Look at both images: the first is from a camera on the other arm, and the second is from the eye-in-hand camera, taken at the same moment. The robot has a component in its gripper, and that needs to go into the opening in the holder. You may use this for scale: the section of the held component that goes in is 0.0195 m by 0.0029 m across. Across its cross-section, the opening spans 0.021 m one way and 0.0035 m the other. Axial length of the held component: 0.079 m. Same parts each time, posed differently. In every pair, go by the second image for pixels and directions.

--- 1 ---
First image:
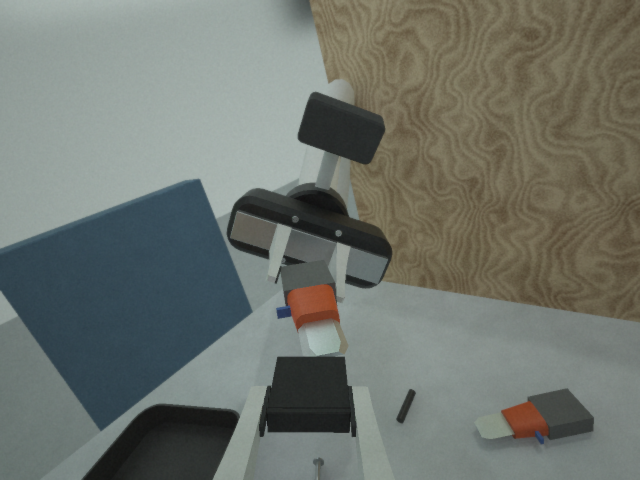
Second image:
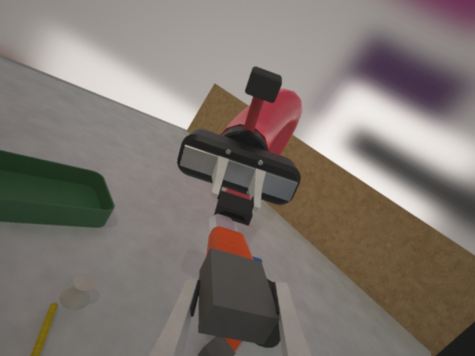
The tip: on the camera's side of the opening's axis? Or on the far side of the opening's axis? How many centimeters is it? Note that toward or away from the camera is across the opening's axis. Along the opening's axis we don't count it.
camera's side, 0.10 cm
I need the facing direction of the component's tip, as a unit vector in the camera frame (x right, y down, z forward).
[-0.13, -0.37, 0.92]

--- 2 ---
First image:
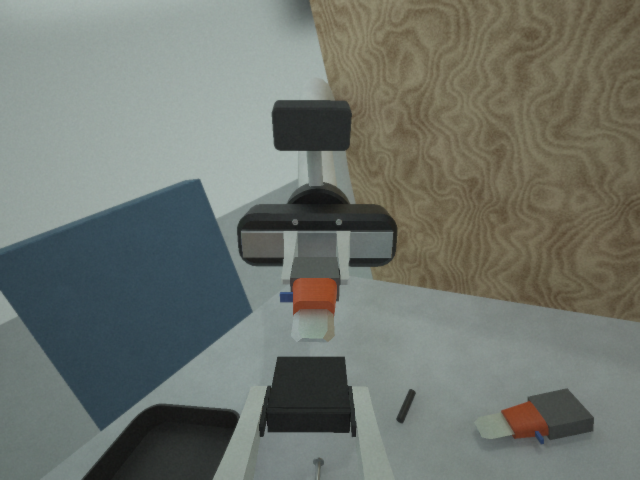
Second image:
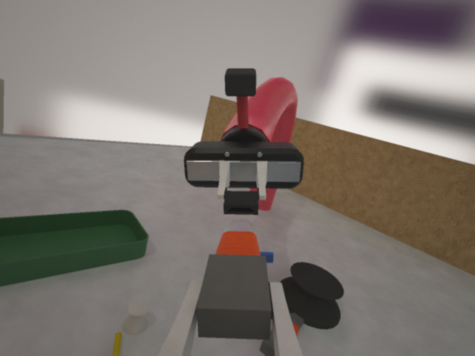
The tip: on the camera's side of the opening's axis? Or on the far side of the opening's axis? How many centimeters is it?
0.00 cm
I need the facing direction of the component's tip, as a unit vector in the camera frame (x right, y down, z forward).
[0.04, -0.33, 0.94]
